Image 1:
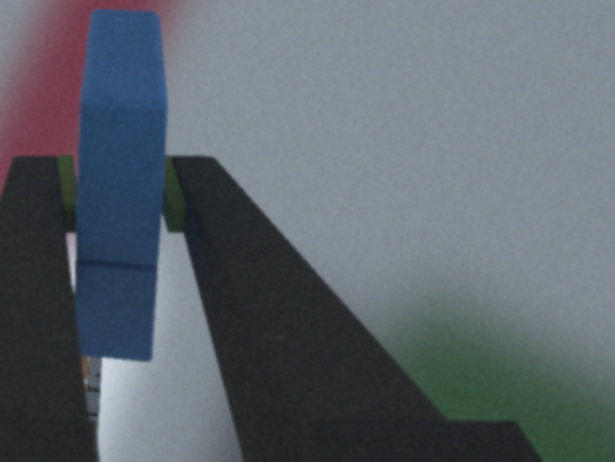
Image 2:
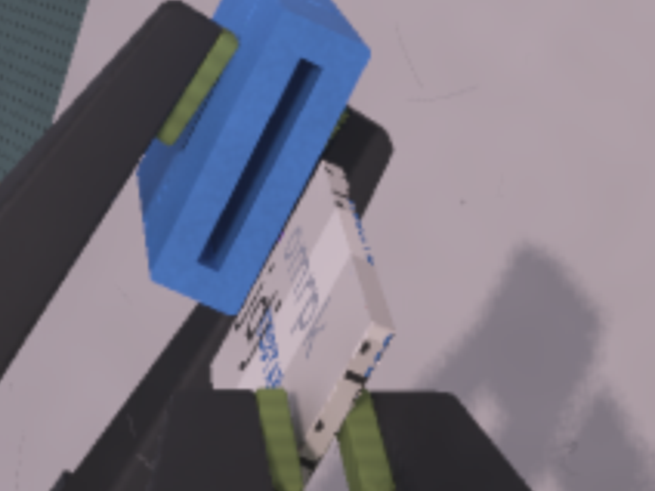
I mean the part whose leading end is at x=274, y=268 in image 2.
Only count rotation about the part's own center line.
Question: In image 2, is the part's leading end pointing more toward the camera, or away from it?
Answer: away
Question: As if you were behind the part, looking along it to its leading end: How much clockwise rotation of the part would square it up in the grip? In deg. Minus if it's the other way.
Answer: -25
